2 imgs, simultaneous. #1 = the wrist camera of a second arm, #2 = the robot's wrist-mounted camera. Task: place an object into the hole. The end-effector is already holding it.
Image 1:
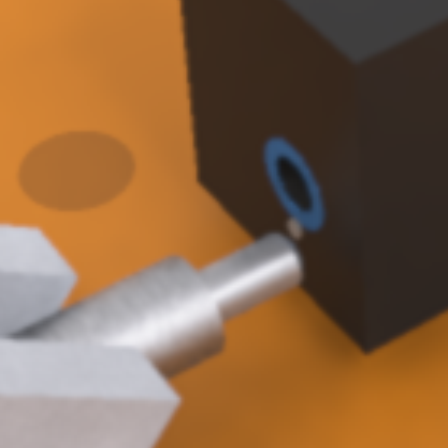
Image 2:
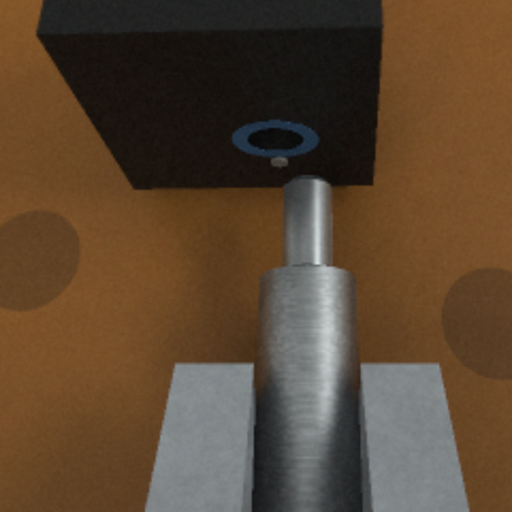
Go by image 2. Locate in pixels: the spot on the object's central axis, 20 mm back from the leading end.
[307, 369]
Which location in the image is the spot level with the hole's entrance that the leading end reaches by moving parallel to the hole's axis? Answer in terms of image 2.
[307, 157]
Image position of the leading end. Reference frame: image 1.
[291, 255]
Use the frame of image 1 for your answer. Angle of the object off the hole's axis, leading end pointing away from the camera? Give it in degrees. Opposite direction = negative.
0
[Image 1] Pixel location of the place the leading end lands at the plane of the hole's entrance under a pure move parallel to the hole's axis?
[316, 242]
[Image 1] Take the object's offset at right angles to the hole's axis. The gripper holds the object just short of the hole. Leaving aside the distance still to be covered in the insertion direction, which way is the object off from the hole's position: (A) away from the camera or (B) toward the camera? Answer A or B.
A
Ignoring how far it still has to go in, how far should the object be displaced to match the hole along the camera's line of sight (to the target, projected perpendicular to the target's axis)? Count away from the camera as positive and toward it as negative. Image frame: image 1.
-2 mm
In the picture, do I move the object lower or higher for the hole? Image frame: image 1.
Move it higher in the picture.
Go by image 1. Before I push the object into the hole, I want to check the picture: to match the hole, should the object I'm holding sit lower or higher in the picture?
higher
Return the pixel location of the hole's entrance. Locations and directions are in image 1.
[294, 184]
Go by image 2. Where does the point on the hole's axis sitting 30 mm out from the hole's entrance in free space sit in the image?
[268, 445]
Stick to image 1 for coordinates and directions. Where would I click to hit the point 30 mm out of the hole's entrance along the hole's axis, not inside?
[22, 321]
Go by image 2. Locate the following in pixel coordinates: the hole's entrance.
[275, 139]
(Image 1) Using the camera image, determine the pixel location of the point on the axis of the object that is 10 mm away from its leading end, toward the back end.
[204, 299]
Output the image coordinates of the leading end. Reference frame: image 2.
[307, 181]
